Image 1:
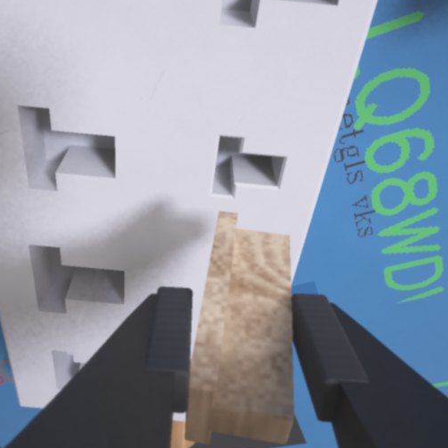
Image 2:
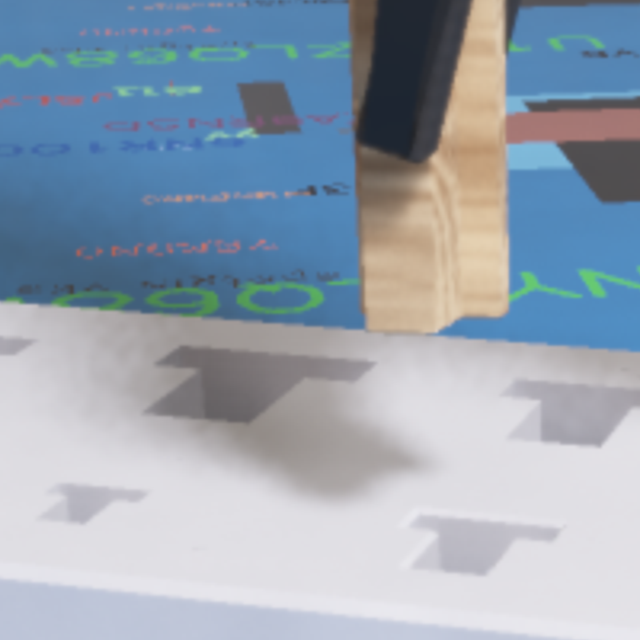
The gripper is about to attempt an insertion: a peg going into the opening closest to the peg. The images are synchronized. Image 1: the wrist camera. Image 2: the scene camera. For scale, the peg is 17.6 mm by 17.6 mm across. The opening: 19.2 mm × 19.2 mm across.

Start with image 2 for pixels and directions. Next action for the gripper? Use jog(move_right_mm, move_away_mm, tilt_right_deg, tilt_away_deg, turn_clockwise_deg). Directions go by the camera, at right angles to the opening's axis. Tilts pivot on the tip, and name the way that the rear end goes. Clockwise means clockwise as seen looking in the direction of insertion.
jog(4.9, -1.8, 0, -7, 3)
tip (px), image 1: (251, 242)
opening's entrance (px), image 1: (248, 170)
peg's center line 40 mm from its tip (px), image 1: (240, 381)
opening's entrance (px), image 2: (467, 541)
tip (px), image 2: (420, 322)
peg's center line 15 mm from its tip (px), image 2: (417, 194)
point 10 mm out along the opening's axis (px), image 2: (465, 465)
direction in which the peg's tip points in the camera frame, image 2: [0.00, 0.93, 0.36]
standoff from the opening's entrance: 27.5 mm
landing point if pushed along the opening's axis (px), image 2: (428, 537)
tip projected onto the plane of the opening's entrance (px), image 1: (244, 185)
